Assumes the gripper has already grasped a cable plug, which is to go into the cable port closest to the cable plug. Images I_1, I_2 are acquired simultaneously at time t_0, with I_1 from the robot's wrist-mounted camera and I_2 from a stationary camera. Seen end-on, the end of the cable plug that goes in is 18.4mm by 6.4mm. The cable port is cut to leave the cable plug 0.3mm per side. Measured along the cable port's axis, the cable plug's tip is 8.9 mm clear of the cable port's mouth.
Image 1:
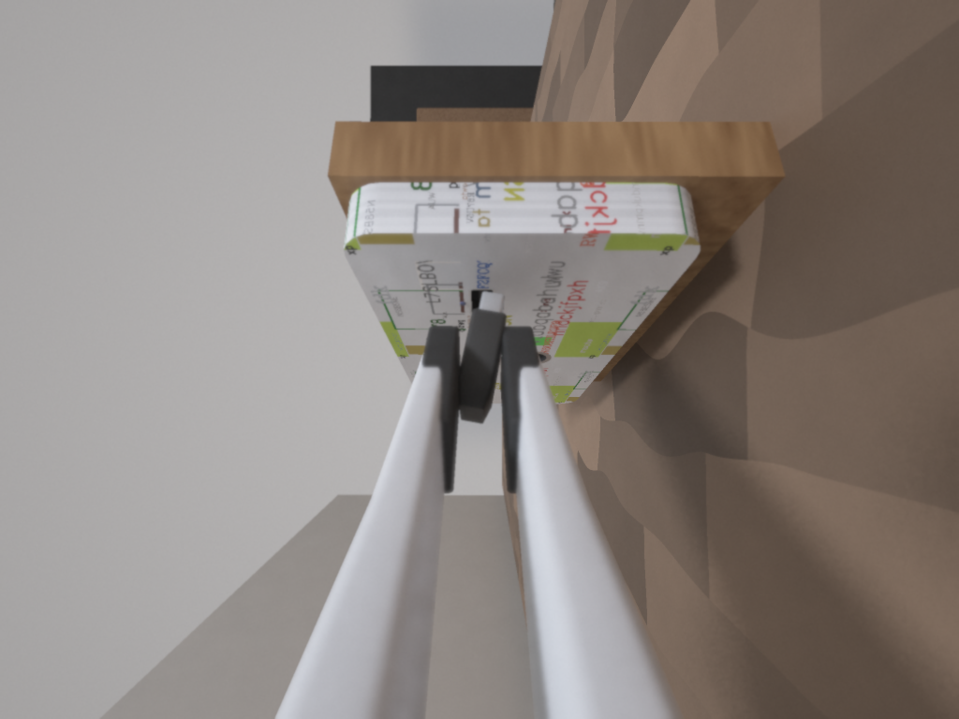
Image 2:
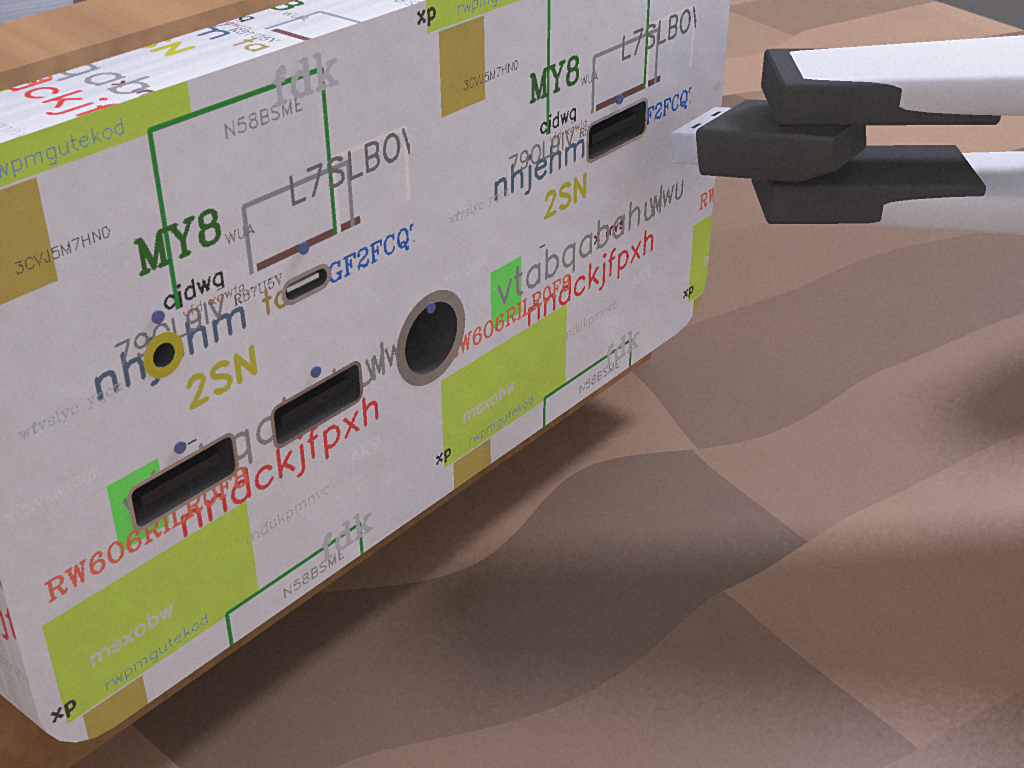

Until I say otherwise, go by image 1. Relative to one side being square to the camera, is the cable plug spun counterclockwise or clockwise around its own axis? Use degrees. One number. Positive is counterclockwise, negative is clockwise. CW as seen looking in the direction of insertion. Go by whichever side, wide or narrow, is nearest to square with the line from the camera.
3.7
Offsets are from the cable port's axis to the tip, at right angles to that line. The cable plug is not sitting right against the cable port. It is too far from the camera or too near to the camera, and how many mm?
Too near to the camera, by 14.1 mm.
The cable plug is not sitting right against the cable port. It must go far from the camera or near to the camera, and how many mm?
Far from the camera, by 14.1 mm.
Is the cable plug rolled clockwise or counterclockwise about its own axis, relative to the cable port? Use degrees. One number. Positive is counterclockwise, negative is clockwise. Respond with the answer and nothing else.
0.0
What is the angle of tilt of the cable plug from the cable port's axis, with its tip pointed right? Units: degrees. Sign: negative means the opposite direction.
10.3
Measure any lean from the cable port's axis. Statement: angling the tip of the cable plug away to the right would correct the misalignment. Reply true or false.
false
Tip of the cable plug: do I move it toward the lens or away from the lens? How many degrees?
Toward the lens, 3.6°
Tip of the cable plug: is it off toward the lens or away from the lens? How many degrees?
Away from the lens, 3.6°
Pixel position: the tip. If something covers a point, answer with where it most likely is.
x=492, y=308
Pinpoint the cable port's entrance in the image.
x=481, y=303
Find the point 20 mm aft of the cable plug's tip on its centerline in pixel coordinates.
x=480, y=370
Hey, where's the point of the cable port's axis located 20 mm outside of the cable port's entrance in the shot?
x=481, y=359
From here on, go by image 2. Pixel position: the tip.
x=694, y=134
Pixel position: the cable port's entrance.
x=617, y=129
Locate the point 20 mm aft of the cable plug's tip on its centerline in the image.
x=785, y=139
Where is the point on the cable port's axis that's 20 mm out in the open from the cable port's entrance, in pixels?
x=704, y=154
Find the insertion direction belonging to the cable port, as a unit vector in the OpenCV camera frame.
[-0.77, -0.34, 0.54]
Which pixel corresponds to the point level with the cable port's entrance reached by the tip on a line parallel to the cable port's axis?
x=657, y=124
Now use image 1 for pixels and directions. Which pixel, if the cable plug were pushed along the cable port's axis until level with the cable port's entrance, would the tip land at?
x=492, y=282
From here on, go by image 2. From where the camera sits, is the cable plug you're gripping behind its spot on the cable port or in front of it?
Behind
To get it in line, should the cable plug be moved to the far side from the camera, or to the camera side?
To the camera side, 14.2 mm.
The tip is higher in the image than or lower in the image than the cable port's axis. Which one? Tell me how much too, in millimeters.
3.1 mm higher
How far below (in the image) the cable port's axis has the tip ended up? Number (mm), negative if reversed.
-3.1
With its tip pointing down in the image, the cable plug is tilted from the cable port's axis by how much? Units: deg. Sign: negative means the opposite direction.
10.9
